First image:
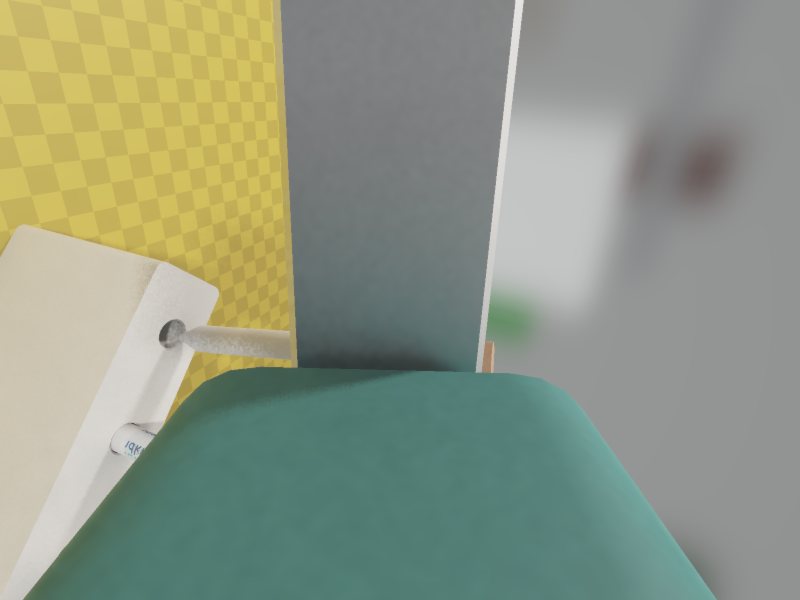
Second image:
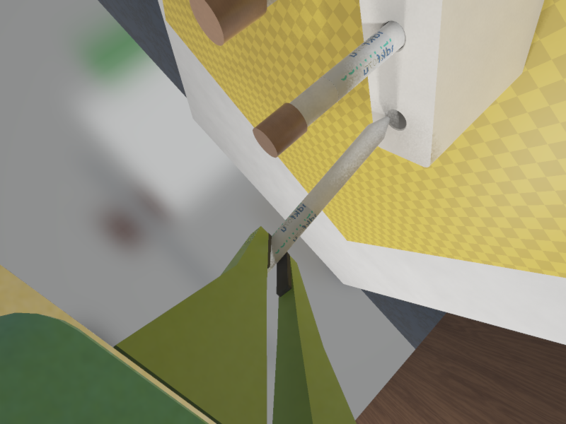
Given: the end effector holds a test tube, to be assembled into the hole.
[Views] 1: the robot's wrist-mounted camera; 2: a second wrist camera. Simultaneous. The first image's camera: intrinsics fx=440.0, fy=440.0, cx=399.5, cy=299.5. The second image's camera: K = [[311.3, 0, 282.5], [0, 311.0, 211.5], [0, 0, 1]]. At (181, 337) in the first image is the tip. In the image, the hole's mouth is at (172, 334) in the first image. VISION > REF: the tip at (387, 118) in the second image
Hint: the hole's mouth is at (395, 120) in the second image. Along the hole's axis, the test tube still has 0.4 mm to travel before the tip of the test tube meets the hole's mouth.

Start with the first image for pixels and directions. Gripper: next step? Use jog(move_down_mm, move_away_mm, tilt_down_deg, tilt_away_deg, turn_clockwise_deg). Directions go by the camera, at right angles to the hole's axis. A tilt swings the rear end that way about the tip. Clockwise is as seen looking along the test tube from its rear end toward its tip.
jog(0.2, -3.7, 11, 0, 0)
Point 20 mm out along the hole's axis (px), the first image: (219, 350)
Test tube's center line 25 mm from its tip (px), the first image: (245, 342)
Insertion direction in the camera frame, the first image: [-0.91, -0.23, 0.34]
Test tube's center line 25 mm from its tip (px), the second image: (349, 162)
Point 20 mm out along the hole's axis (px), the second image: (363, 150)
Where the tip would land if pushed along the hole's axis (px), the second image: (388, 117)
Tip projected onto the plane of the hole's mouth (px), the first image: (180, 336)
